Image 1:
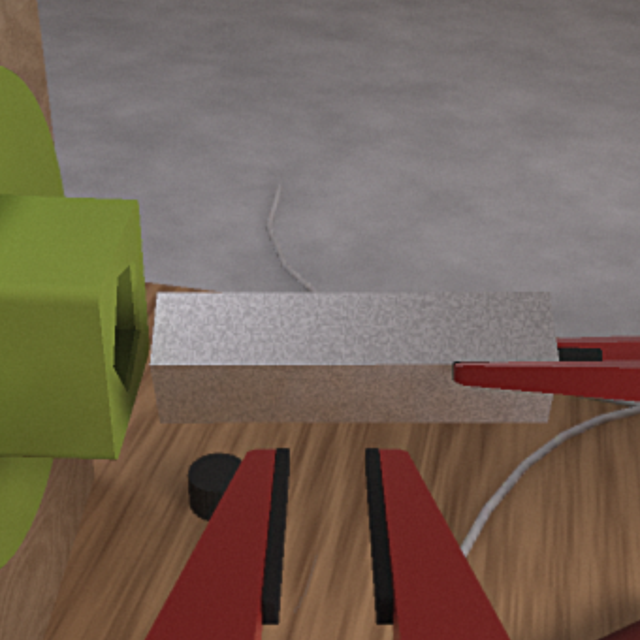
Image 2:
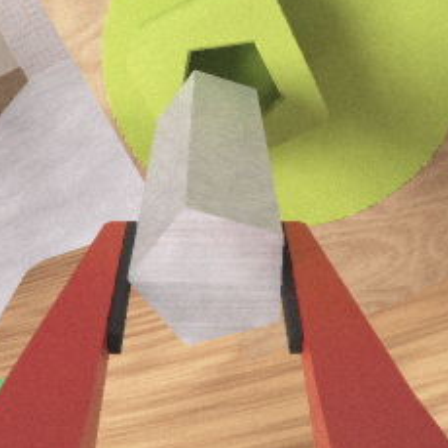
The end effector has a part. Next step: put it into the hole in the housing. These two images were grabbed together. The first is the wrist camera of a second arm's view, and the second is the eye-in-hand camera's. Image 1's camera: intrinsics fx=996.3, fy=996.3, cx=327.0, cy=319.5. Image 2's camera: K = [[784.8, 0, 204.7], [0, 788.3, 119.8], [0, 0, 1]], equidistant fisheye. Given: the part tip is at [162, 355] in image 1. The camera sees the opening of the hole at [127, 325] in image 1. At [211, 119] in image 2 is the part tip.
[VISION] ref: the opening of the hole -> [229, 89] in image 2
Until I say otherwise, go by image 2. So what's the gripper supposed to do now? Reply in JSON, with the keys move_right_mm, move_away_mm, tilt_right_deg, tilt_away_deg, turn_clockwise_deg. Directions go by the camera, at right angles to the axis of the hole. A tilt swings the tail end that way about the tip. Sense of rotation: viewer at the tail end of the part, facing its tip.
{"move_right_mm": 5.4, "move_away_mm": -5.5, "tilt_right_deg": 0, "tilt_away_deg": 2, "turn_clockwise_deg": -26}
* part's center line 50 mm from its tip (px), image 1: [386, 355]
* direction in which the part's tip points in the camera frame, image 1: [-1.00, 0.00, 0.01]
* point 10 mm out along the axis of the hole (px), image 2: [230, 101]
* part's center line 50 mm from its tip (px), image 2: [211, 196]
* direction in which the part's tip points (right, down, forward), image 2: [0.01, -0.33, 0.94]
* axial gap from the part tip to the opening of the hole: 0.009 m
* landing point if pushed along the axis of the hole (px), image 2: [211, 108]
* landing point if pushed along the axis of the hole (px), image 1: [122, 354]
